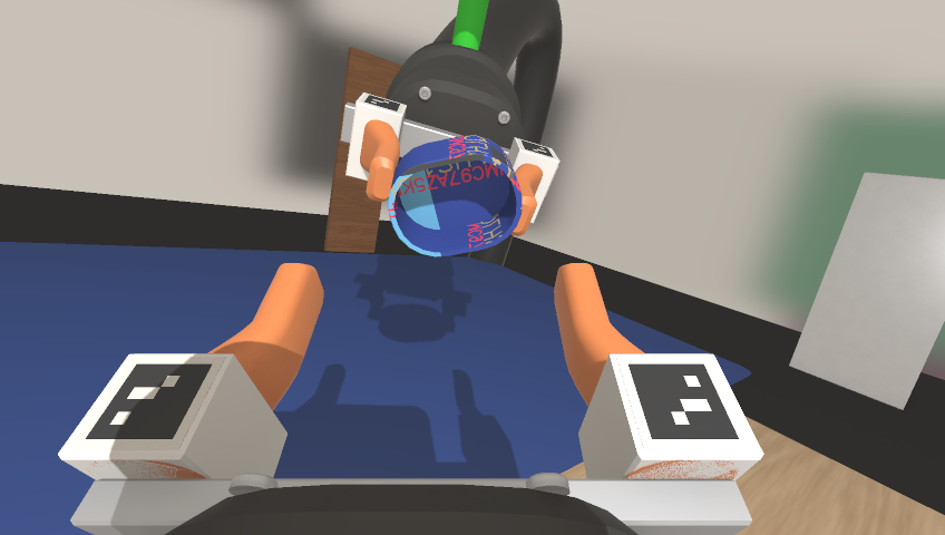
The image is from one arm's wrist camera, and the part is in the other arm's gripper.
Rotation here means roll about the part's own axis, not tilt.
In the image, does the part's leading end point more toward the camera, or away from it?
Toward
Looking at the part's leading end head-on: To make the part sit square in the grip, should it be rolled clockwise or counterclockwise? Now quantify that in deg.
Clockwise, 27°
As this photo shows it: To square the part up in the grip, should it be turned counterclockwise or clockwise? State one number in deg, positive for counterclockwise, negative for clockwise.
-27
